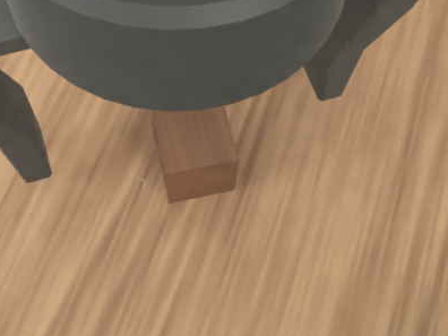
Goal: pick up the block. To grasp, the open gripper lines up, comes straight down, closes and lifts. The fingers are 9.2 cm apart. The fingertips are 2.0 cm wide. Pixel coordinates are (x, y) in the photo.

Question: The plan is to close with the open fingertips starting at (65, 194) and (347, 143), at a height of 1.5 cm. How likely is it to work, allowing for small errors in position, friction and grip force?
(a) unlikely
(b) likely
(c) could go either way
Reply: b
